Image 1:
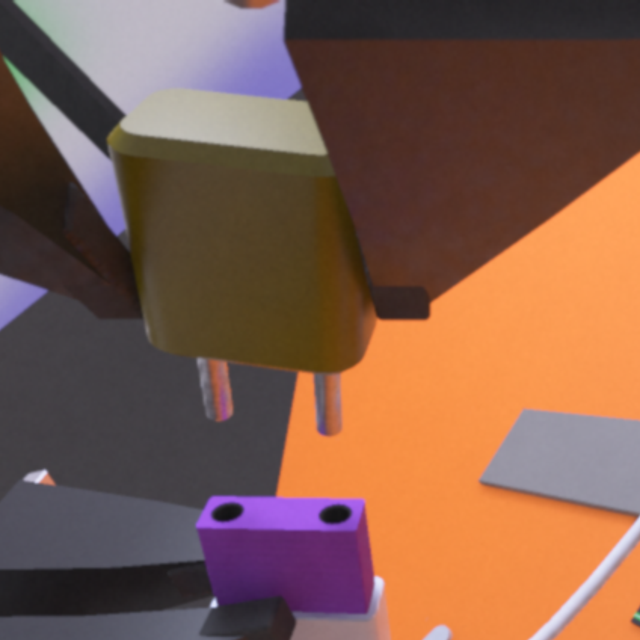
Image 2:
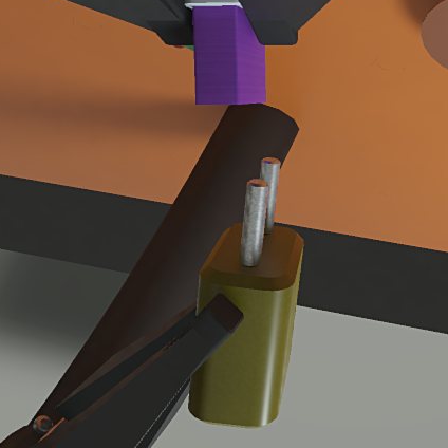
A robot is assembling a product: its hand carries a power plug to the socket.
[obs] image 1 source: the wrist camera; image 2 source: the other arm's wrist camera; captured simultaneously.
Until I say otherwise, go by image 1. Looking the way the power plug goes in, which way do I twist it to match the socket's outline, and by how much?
Counterclockwise, 3°

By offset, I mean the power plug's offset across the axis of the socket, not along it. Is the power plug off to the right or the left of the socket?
It's off to the right.

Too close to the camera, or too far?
Too far.

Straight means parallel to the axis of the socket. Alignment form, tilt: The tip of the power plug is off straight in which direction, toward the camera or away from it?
The tip is off straight by 10° away from the camera.

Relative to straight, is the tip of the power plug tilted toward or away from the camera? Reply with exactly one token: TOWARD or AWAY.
AWAY

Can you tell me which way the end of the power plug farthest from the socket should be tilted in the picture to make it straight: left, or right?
Left

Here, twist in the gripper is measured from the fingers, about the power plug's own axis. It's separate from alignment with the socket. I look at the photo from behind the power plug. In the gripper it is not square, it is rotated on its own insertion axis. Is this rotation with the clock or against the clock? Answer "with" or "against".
with

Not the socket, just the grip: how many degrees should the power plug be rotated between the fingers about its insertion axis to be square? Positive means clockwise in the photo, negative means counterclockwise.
-8°
